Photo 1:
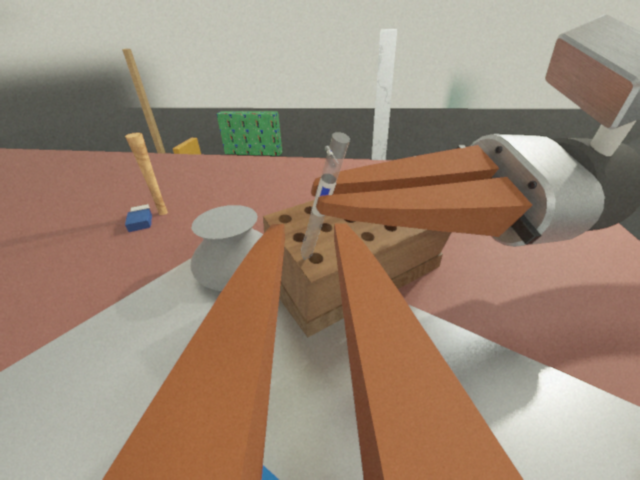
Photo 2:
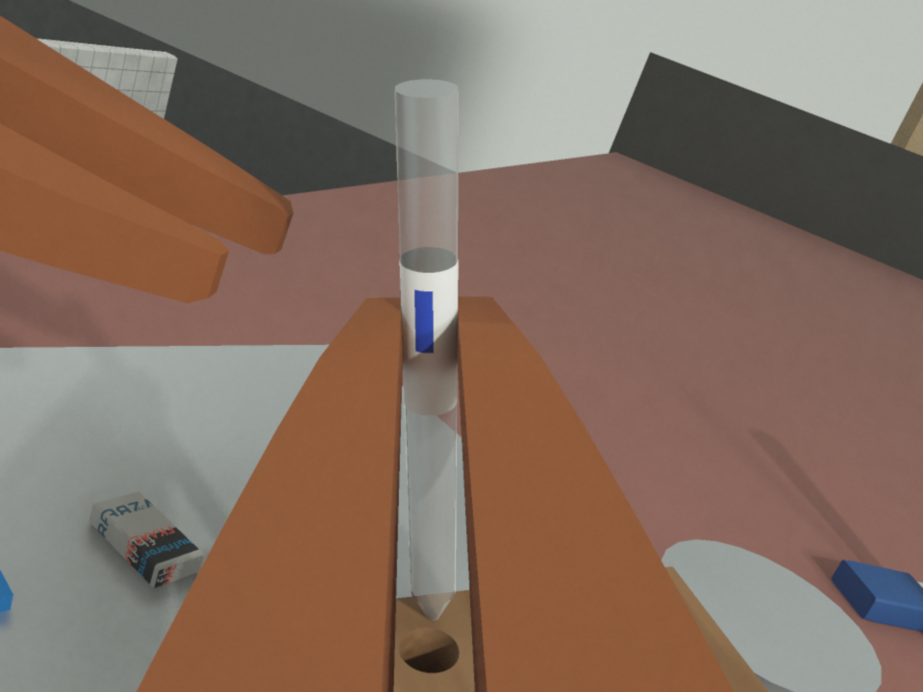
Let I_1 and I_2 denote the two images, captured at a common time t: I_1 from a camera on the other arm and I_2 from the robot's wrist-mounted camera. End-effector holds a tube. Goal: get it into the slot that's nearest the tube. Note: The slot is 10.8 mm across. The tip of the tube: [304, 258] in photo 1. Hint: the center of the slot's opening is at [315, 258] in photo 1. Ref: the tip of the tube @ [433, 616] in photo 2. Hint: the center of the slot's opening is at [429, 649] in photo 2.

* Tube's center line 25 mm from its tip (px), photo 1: [311, 236]
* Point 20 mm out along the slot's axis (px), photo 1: [318, 238]
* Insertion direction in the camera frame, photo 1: [-0.08, 0.70, 0.71]
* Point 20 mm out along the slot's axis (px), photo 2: [443, 560]
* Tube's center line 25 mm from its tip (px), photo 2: [432, 514]
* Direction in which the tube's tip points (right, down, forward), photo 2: [-0.01, 0.85, 0.53]
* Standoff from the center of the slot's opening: 0.3 mm
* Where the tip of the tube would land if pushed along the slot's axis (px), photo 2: [433, 617]
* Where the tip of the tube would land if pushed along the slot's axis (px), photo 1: [304, 259]

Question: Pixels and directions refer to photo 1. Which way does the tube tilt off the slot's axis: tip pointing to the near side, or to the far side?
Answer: Far side

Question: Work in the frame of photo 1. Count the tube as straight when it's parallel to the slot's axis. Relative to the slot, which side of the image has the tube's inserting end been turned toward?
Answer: Left

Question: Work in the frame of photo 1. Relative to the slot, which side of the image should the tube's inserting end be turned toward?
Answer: Right

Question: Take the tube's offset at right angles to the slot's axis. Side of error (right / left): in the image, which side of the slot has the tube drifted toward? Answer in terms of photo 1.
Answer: Left

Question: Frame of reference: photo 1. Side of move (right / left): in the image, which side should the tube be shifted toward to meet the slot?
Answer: Right

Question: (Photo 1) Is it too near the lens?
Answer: Yes

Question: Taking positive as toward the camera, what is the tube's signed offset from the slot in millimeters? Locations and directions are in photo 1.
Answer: +1.8 mm
